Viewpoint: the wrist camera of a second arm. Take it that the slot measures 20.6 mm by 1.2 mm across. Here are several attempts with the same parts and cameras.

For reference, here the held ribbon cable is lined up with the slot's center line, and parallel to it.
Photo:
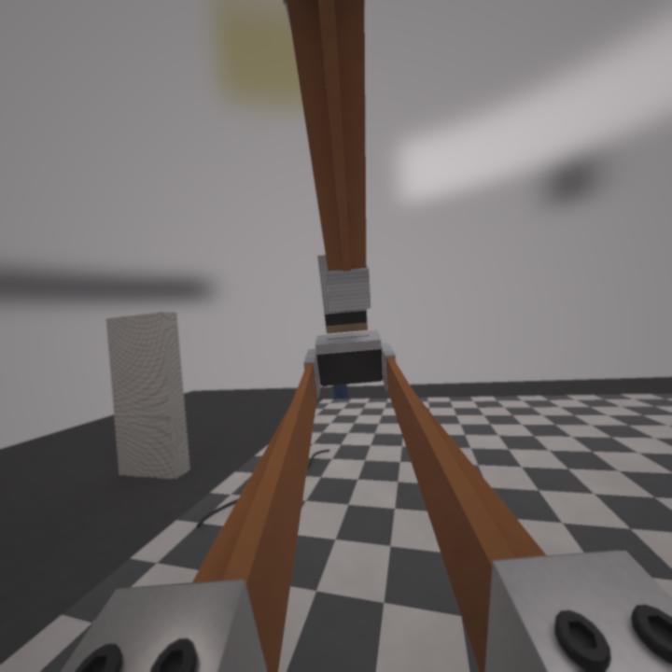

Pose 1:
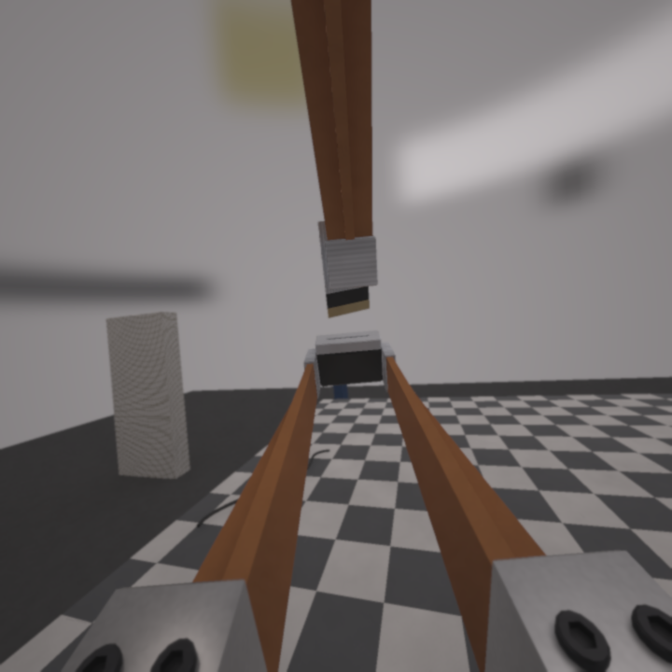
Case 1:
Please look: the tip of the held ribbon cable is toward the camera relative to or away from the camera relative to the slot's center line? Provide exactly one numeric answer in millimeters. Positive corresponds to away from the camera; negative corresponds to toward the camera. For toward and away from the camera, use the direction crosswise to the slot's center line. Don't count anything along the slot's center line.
-12.2
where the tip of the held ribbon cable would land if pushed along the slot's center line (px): (352, 347)

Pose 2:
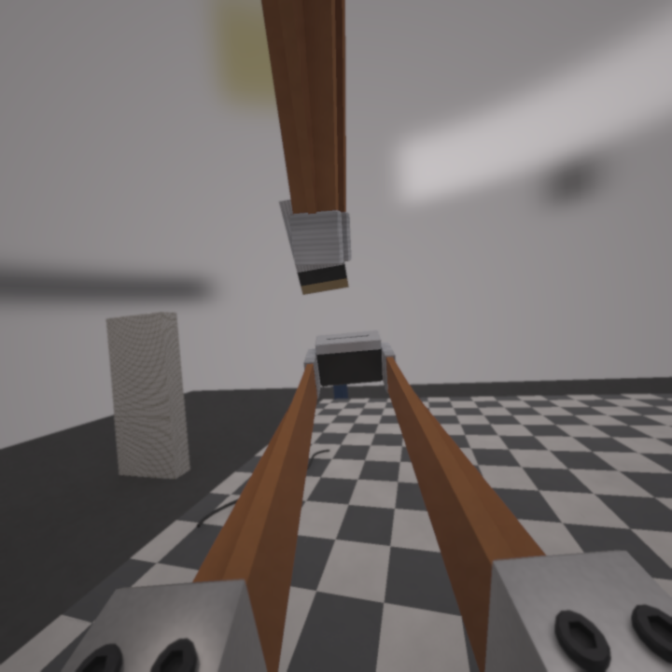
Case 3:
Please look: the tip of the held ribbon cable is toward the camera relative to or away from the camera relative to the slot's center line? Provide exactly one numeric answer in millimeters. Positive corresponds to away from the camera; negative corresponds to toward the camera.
-7.6
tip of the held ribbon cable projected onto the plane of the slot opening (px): (331, 345)

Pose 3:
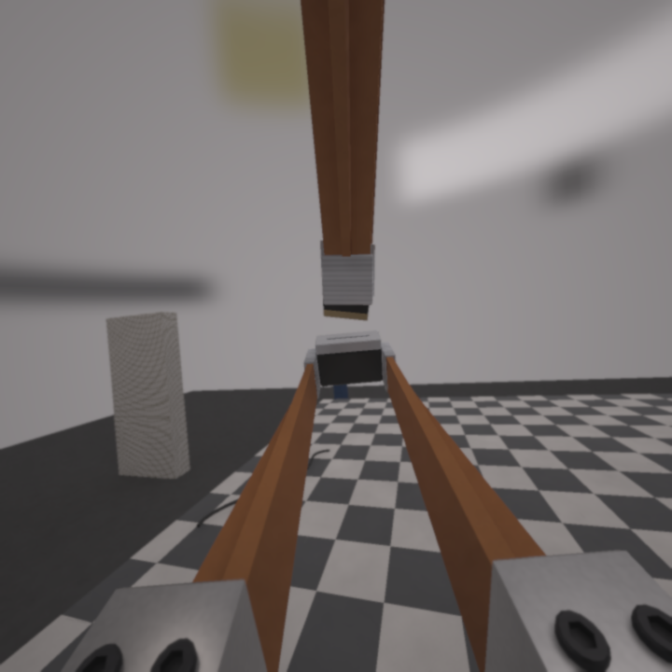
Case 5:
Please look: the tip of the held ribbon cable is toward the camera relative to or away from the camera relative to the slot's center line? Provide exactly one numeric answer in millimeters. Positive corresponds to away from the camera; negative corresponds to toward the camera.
-5.5
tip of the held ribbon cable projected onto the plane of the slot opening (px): (347, 341)

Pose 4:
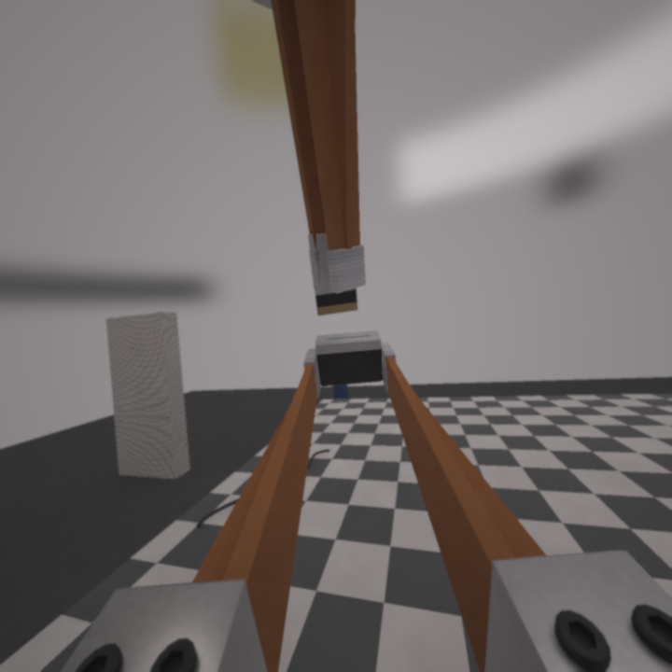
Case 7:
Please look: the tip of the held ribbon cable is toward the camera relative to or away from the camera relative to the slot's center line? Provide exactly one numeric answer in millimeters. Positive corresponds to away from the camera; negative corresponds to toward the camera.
+4.1
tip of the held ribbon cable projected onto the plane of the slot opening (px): (340, 334)

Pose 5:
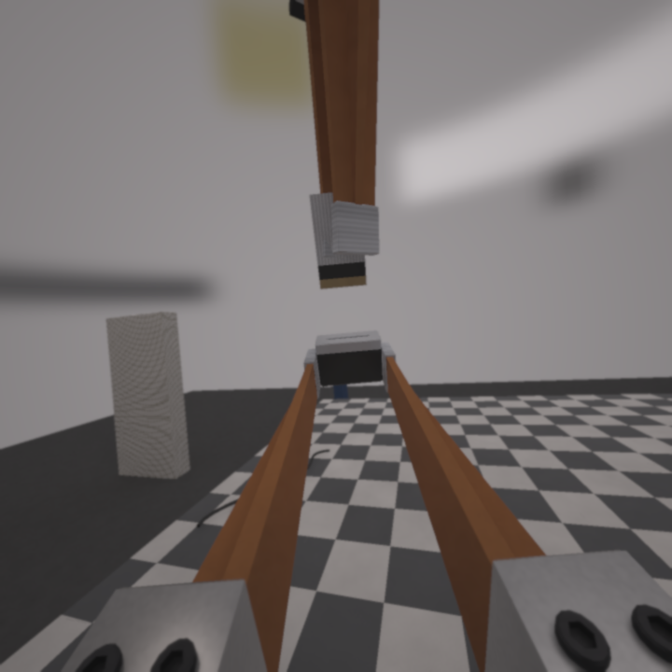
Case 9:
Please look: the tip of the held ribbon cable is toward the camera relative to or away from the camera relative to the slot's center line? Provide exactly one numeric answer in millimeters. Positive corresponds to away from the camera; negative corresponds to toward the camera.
-5.8
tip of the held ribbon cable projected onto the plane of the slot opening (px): (348, 342)

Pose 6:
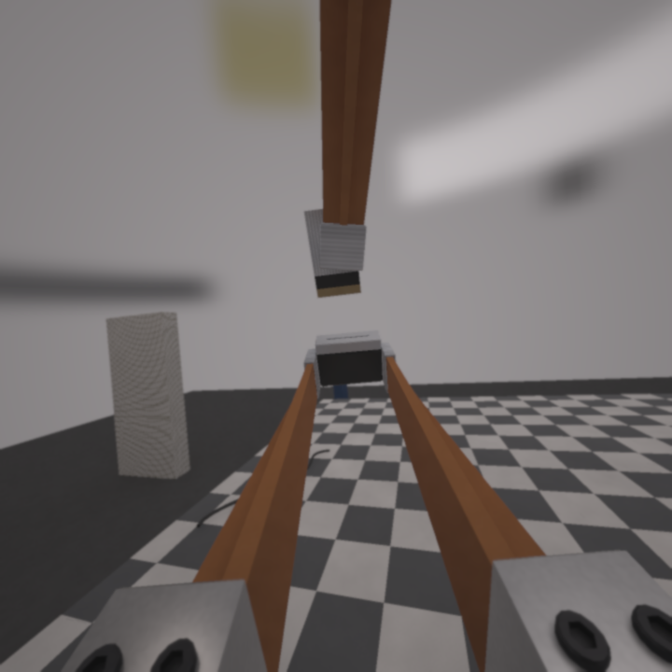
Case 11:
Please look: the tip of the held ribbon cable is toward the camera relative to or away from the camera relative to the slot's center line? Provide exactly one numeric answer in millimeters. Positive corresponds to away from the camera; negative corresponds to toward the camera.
0.0
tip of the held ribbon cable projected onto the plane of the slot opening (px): (343, 337)

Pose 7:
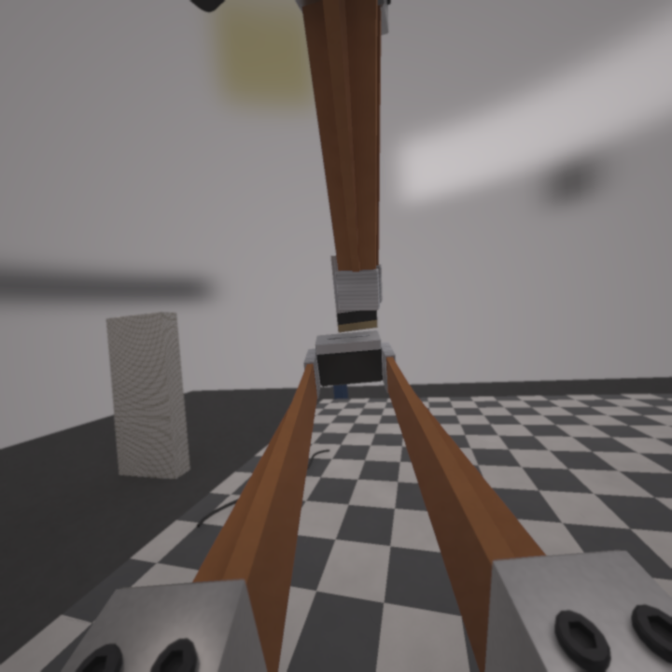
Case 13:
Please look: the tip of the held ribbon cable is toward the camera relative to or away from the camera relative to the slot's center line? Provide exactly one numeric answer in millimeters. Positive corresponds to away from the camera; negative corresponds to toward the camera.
+3.9
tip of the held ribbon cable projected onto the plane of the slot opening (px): (358, 333)
